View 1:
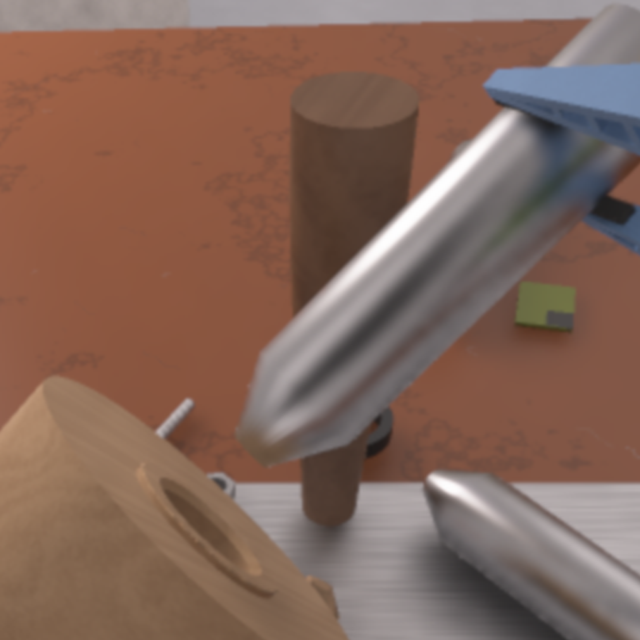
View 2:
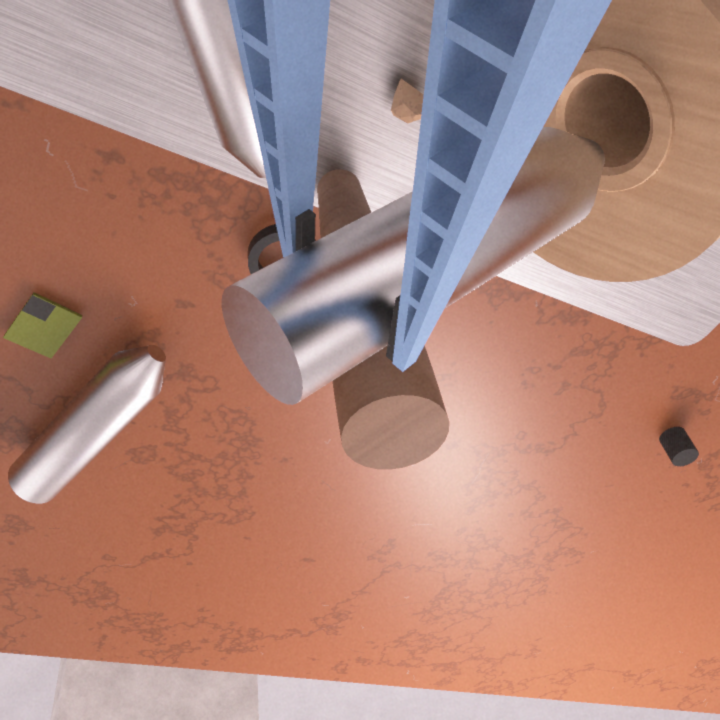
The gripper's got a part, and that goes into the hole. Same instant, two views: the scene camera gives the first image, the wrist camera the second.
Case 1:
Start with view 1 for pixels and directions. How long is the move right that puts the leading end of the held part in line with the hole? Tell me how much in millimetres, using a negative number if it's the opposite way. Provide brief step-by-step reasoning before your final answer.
Tip at [249, 451], hole at [211, 526]
Gap along the axis ≈ 20.0 mm
Pushed straight in, it lands at [191, 513]
Its miss has a component of 23.6 px left
Scale that way ≈ 4.23 px/mm
Offset = 23.6 / 4.23 = 5.6 mm
So: 5.6
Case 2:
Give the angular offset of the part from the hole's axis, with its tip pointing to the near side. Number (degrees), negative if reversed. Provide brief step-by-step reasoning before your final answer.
If it were straight, the part would be seen about 83° from end-on
It's seen about 86° from end-on
Its rear end leans 86 - 83 = 3° to the far side, so its tip points to the near side
So: 3
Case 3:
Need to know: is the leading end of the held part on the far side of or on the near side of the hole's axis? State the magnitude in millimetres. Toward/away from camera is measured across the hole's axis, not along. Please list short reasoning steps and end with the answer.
View 1: tip at [249, 451], hole at [211, 526]
View 2: tip at [589, 157], hole at [602, 124]
Let g be the gap along the axis, d the offset away from view 1's camera, and s the offset to the right in view 1
s ≈ -5.6 mm
In view 1 it looks 18.4 mm out along the axis: 0.98 g + 0.2 d = 18.4
In view 2 it looks 7.3 mm out along the axis: 0.59 g + 0.81 d - 0.07 s = 7.3
Solving: g = 20.0 mm, d = -6.0 mm
So: 6.0 mm to the near side
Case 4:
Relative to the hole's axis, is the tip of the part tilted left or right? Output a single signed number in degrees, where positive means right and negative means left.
-2
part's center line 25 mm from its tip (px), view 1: [328, 373]
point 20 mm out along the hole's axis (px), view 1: [268, 465]
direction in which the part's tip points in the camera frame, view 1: [-0.71, 0.68, 0.16]
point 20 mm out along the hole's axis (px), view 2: [565, 147]
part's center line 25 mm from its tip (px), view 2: [534, 188]
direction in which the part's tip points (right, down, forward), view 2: [0.75, -0.48, 0.47]
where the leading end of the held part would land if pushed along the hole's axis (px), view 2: [625, 132]
